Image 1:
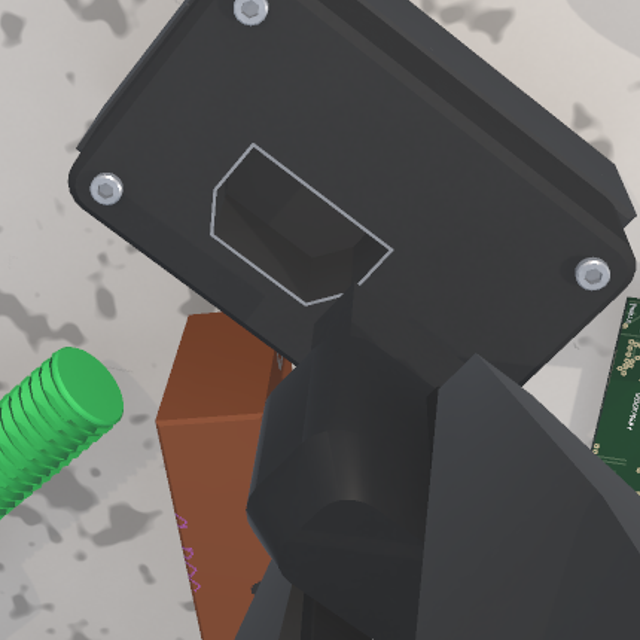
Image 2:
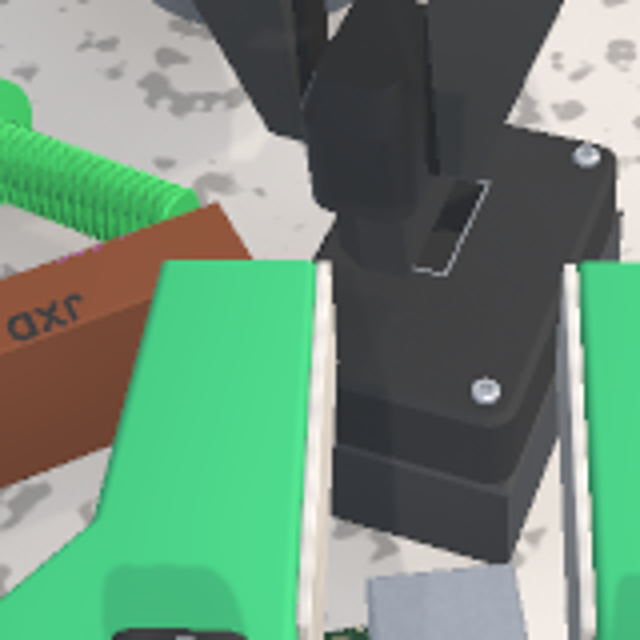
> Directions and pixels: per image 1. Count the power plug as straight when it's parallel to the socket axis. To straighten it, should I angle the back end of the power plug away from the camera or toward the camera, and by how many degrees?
Toward the camera, 3 degrees

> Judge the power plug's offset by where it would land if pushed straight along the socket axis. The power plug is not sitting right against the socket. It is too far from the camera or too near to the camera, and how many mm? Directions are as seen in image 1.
Too far from the camera, by 9.4 mm.

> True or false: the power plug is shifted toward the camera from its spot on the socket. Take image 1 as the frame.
False

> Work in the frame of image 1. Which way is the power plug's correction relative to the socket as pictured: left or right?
Left

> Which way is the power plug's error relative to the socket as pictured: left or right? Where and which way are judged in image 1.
Right

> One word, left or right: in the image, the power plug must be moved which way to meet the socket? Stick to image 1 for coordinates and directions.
left
